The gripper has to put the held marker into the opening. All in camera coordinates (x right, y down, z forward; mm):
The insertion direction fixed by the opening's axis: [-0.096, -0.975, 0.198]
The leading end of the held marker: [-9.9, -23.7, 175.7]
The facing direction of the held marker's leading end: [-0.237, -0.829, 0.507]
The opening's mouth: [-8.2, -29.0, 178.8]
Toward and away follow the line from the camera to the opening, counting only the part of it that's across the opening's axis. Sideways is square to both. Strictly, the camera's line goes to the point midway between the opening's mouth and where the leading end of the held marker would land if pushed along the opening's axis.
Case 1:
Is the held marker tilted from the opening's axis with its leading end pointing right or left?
left
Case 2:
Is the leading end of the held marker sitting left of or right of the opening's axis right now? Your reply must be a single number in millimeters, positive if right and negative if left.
-2.3
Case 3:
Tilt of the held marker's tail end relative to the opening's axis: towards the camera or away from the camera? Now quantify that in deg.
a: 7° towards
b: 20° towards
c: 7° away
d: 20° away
b
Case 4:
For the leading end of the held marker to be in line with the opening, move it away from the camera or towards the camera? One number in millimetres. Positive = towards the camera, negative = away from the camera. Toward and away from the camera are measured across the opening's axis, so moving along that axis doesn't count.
-2.0
